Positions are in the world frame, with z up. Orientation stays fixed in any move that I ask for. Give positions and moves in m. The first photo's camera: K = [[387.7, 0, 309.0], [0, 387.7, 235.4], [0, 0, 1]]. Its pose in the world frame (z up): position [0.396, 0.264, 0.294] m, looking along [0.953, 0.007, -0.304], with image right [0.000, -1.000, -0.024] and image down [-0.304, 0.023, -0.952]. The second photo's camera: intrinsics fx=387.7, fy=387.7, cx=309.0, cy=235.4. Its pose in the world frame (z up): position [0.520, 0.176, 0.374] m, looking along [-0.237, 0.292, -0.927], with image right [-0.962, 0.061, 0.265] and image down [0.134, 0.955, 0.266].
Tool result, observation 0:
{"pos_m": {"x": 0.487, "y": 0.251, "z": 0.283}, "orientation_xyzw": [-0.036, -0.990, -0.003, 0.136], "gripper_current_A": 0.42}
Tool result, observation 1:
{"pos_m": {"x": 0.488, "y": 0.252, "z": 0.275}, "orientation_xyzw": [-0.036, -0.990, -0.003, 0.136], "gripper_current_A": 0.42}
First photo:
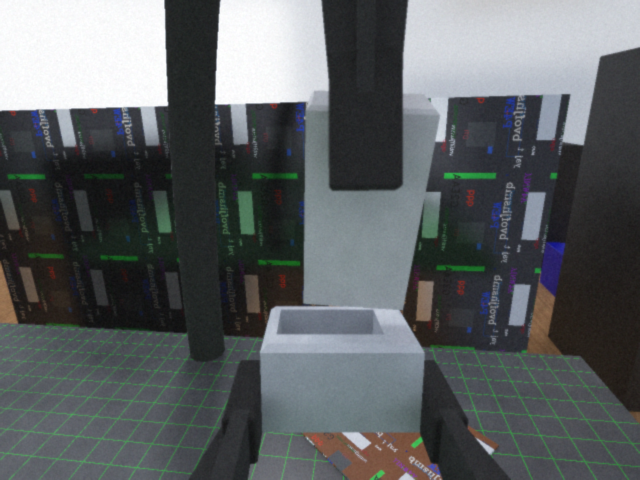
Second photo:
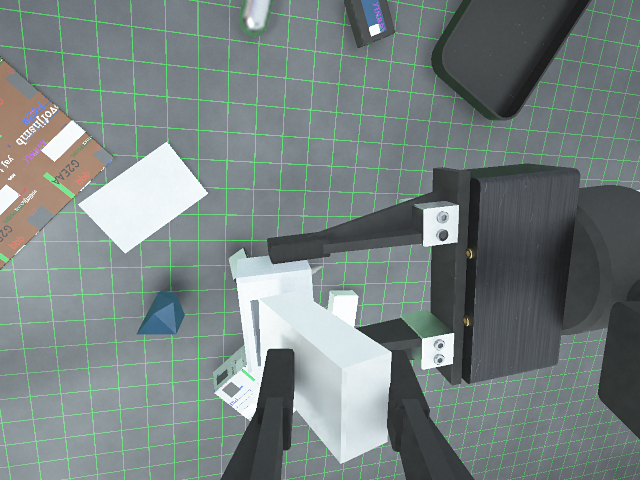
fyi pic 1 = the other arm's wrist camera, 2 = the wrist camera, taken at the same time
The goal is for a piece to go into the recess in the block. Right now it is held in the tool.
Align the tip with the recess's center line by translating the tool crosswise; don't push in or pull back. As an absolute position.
{"x": 0.489, "y": 0.259, "z": 0.275}

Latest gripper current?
0.42 A

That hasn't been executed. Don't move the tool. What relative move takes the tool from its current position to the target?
{"x": 0.000, "y": 0.000, "z": 0.000}

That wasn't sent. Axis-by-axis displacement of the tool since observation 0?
{"x": 0.001, "y": 0.001, "z": -0.008}
